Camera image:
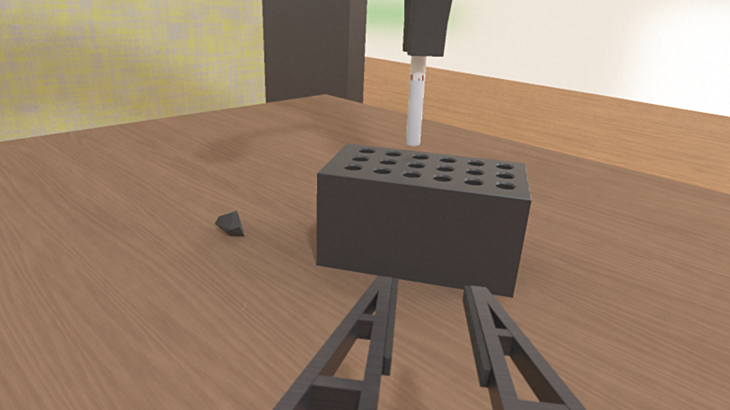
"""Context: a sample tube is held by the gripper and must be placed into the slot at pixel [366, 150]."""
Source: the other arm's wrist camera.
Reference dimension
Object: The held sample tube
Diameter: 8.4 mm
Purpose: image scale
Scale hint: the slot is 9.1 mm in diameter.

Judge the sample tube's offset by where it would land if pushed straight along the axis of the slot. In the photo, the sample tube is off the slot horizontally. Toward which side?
The right side

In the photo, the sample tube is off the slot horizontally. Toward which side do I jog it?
The left side

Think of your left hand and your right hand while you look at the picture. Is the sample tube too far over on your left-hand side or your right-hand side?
It's too far over on the right-hand side.

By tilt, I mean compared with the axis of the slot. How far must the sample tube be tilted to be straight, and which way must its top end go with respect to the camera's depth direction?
4 degrees, top end toward the camera

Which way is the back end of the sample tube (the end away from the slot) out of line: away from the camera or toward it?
Away from the camera

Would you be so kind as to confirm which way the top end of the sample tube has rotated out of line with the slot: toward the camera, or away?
Away
